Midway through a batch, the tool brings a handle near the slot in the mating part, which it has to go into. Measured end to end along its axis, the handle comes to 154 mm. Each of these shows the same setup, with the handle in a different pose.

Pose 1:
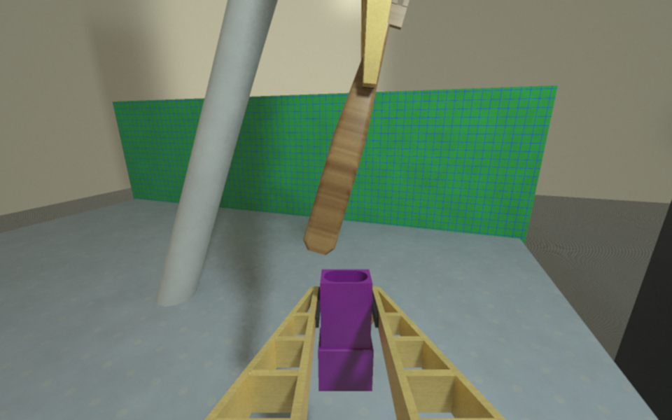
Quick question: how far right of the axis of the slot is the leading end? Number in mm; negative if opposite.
-14.4
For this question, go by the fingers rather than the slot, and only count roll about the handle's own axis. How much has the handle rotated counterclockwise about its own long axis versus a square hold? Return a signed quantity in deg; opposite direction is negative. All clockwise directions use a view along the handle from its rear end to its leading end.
0
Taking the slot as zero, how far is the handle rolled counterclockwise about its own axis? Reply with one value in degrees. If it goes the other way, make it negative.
-2
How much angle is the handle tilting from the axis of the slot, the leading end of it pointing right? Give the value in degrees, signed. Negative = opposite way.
-16
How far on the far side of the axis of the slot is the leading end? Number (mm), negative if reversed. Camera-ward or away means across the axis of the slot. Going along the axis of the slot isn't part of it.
-0.2
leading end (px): (316,252)
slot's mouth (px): (345,276)
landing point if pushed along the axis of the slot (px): (317,276)
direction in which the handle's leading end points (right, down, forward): [-0.28, 0.96, 0.00]

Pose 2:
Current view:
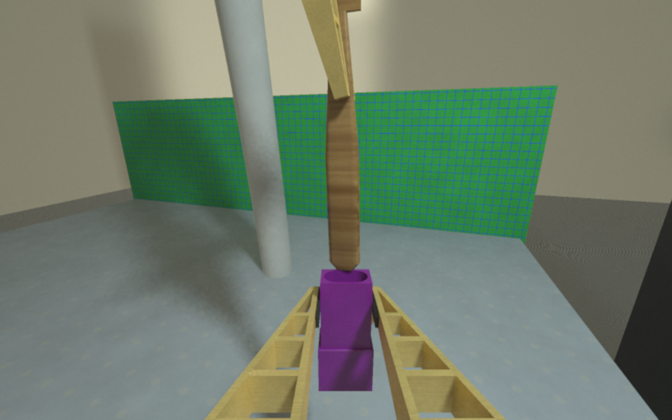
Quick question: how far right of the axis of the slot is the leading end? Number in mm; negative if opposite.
-0.6
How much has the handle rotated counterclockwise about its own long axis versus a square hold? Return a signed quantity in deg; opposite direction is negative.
0
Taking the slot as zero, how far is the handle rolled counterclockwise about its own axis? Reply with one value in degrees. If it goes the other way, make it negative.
-14
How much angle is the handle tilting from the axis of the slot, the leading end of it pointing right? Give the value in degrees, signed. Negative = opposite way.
2
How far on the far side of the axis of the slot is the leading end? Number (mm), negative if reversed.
6.7
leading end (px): (344,268)
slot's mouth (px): (345,276)
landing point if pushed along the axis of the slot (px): (344,270)
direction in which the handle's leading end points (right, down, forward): [0.03, 0.96, 0.27]

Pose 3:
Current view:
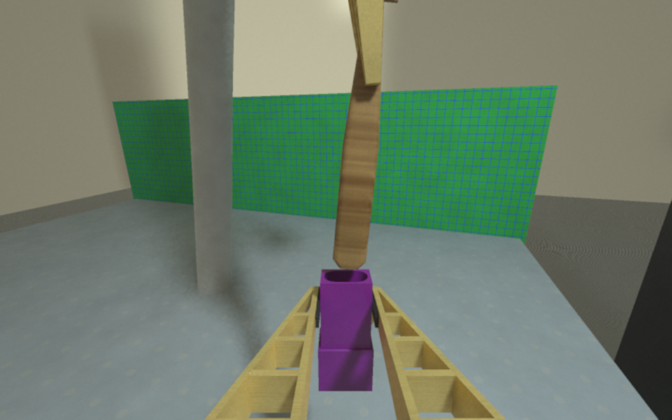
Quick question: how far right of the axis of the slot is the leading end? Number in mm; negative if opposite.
1.3
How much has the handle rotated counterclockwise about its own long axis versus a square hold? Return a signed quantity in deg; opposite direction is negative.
0
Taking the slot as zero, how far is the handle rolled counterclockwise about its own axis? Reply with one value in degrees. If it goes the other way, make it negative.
-2
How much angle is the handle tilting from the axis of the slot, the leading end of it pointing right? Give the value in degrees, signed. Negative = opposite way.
-5
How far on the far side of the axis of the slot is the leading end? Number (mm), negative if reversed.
-2.9
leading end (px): (348,267)
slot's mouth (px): (345,276)
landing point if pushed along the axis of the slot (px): (348,278)
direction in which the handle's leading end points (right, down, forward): [-0.09, 0.98, 0.19]

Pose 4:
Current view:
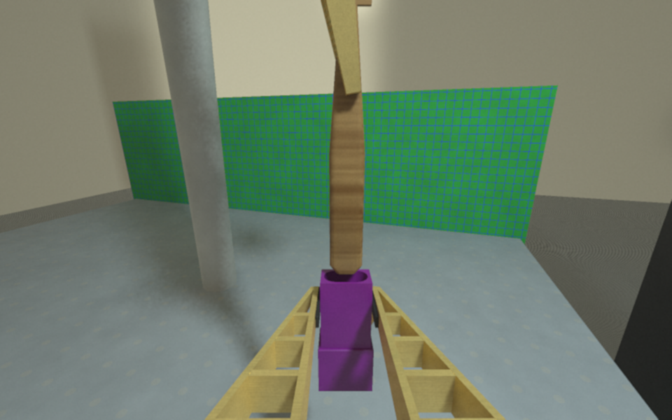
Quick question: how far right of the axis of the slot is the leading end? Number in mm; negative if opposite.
0.0
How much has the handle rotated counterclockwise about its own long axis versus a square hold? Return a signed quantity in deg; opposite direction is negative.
0
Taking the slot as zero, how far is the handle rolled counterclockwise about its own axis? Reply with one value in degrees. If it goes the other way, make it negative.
0
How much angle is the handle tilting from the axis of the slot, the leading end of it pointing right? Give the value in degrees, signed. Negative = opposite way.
0
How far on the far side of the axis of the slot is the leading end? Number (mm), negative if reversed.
0.0
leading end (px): (345,272)
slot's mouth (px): (345,276)
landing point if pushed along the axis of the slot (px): (345,276)
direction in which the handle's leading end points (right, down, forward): [0.00, 0.97, 0.24]

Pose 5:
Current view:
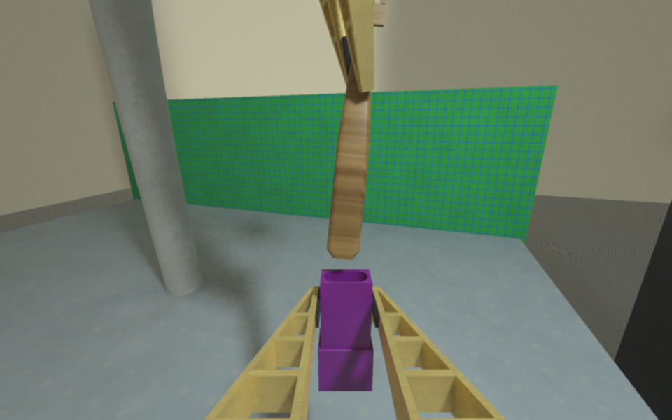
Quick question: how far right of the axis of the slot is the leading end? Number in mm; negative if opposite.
-1.9
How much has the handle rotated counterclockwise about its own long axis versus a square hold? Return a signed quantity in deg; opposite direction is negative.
-17
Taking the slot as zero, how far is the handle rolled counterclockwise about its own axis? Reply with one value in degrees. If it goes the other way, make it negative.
-2
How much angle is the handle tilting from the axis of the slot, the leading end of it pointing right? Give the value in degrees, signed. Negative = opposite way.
-5
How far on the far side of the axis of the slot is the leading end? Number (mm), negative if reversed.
0.1
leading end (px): (342,258)
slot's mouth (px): (345,276)
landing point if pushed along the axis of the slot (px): (342,275)
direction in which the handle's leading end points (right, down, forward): [-0.10, 1.00, 0.00]
